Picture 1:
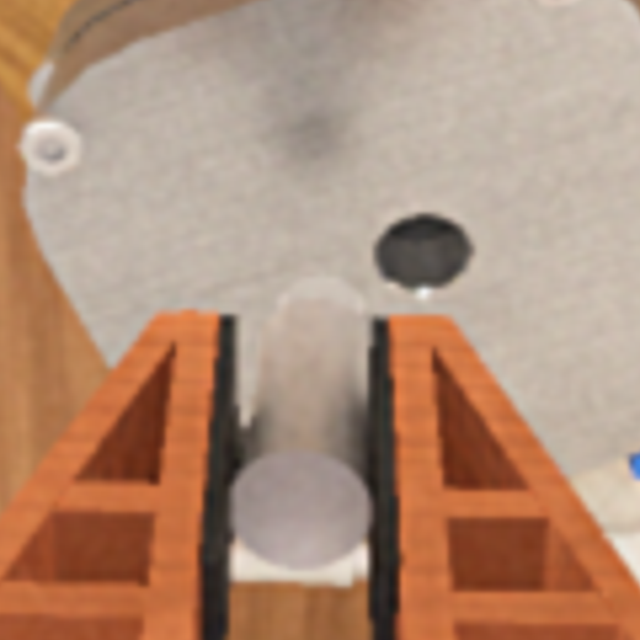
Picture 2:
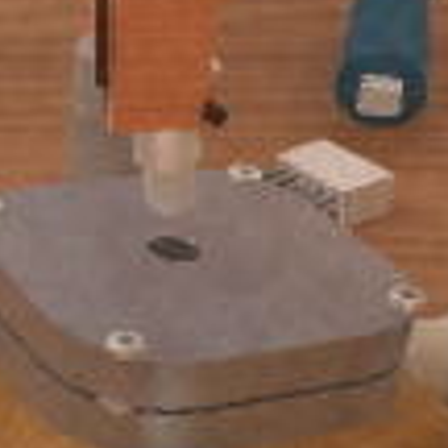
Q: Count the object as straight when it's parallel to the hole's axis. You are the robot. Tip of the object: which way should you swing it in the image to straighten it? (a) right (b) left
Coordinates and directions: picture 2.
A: b
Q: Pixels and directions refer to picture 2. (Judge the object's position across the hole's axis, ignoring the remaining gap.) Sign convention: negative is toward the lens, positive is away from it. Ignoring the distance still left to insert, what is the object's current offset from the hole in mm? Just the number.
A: -8.8
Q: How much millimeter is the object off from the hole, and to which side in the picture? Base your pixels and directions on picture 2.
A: 1.2 mm to the left
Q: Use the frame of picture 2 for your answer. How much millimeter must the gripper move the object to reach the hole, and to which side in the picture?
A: 1.2 mm to the right
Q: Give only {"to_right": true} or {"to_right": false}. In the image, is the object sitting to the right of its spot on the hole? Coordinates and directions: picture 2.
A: {"to_right": false}
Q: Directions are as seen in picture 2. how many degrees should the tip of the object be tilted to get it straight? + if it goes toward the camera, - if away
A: +7°
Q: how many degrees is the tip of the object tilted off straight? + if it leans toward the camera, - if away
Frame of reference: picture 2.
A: -7°
